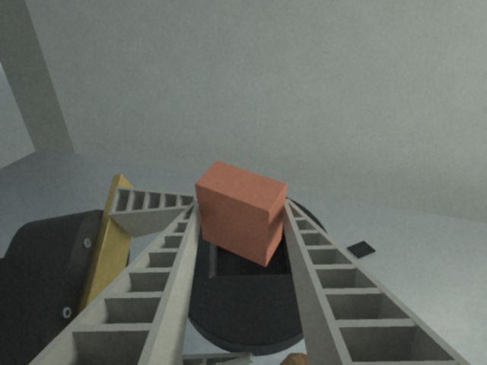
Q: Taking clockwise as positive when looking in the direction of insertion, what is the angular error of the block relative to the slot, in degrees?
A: 29°
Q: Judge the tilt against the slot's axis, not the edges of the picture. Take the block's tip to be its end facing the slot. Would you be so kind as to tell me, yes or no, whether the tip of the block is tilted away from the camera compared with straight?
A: No
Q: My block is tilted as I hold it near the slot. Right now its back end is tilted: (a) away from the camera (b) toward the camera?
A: a
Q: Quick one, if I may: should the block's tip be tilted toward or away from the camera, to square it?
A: Away
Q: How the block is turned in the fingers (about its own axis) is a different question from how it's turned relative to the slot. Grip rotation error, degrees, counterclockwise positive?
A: -29°
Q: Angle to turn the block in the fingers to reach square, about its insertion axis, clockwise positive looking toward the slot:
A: -29°
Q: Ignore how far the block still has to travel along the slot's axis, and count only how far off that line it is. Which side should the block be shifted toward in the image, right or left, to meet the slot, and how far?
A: Right, 3.7 mm
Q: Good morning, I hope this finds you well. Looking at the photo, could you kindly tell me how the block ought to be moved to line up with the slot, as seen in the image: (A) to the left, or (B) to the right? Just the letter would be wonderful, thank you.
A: B
